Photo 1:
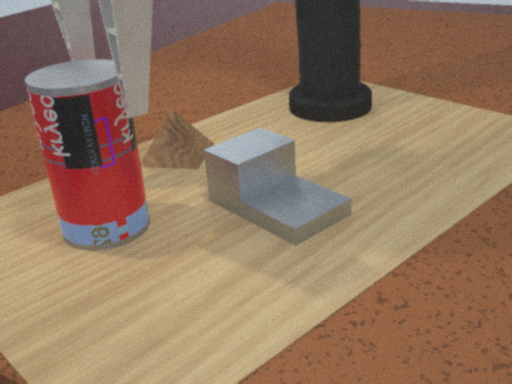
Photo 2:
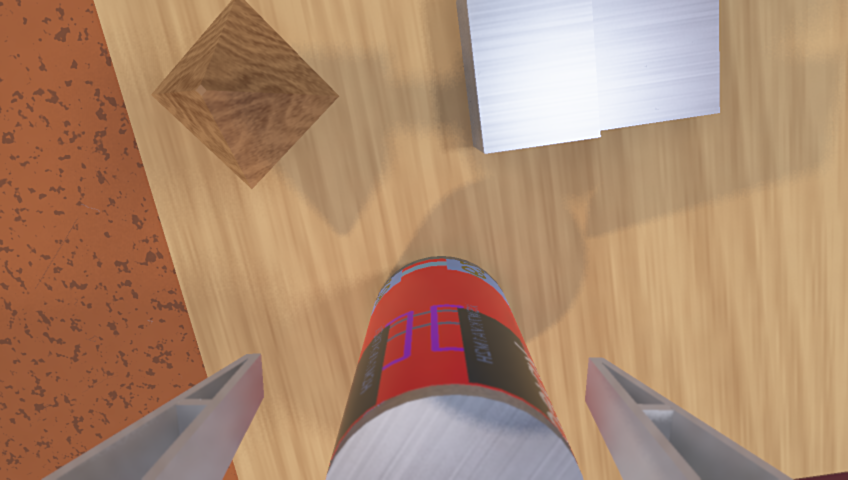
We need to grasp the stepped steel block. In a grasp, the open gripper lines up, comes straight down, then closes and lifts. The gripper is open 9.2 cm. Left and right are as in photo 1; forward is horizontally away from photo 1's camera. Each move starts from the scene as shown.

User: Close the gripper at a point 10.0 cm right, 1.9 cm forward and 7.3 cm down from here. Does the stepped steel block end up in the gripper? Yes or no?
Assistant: Yes

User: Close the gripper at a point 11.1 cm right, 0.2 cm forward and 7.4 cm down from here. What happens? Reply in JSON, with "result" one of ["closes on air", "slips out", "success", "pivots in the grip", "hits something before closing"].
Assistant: {"result": "success"}

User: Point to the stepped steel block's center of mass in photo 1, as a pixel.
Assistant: [264, 181]

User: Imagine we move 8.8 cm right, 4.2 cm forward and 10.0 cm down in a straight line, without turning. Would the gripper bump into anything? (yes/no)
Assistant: yes

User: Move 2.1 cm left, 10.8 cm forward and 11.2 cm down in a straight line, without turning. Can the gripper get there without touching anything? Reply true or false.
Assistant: false

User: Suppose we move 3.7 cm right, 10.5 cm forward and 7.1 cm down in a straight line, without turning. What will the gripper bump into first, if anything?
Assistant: Nothing
